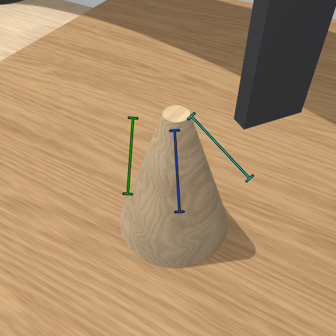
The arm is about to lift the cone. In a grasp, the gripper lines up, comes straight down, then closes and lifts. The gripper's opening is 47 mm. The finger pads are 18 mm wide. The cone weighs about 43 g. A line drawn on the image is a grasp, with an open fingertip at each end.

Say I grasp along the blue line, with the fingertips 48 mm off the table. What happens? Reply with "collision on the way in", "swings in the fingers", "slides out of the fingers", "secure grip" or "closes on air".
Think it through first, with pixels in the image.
Open fingertips: (179, 211) and (174, 130)
Way in: clear.
The fingers overlap it by 22 mm from their tips.
Width at the pads: 25 mm
Once gripped, the pads press on it about 20° from head-on.
Weight: about 43 g
Center of mass: (174, 193), 0 mm horizontally from the middle of where it's gripped
The pads can hold that.
Answer: secure grip
